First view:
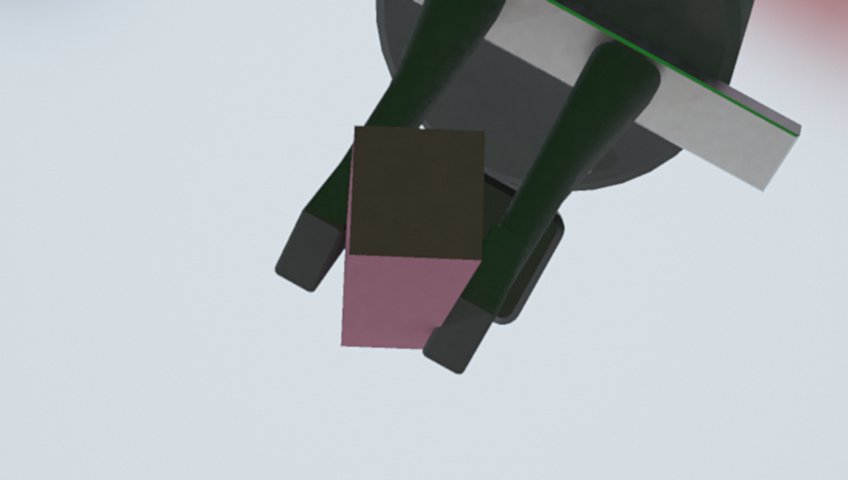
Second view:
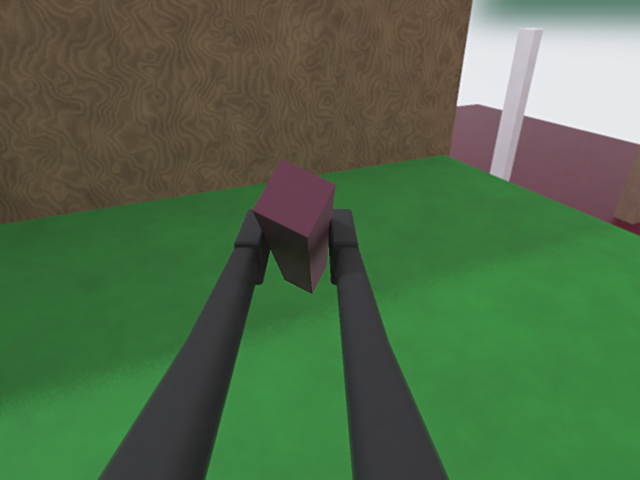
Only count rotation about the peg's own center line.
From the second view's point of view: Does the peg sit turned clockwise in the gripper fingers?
yes
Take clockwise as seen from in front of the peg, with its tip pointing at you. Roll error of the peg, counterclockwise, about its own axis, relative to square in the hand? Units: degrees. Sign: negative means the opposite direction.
27
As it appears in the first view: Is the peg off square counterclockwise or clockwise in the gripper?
counterclockwise
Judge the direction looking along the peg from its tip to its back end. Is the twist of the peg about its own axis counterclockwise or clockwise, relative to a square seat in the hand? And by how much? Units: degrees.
counterclockwise, 27 degrees
